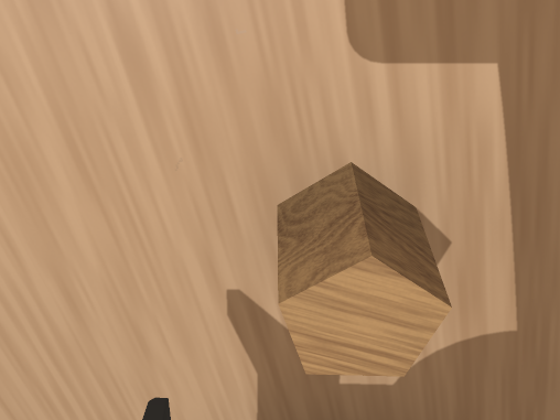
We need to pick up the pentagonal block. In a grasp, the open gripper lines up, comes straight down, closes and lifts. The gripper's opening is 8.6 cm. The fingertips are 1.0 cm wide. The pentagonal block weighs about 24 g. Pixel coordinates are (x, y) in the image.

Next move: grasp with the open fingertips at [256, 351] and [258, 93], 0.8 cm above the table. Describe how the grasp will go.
A finger catches its edge, and pushes it aside.
